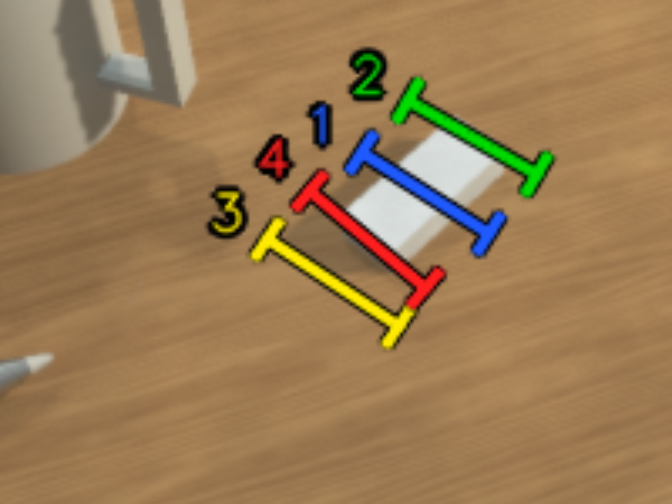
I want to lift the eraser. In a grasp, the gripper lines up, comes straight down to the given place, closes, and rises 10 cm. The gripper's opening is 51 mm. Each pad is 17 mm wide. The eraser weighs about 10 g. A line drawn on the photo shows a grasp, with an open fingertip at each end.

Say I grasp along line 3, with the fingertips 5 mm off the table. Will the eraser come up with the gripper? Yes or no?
No
